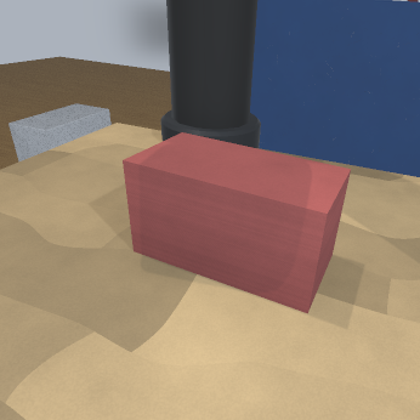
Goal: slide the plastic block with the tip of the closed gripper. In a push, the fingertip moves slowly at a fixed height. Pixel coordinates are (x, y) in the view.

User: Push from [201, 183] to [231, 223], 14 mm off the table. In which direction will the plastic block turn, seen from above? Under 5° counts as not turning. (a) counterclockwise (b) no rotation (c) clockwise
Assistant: a
